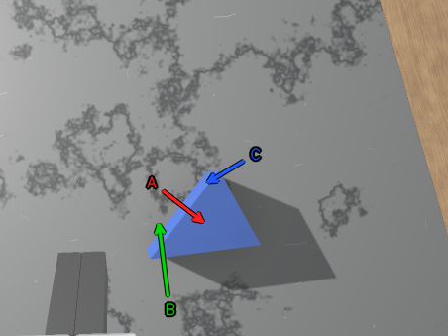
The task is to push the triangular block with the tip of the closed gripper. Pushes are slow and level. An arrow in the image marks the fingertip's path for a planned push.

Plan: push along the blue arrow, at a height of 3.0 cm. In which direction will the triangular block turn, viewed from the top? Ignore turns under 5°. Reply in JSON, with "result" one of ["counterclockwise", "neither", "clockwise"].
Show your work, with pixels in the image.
The push goes from [243, 161] to [208, 182].
In the image, it goes mostly left.
The center of mass is at [204, 222].
The push's line passes above the center of mass.
Pushing left, above the center of mass, turns it counterclockwise.
Answer: {"result": "counterclockwise"}
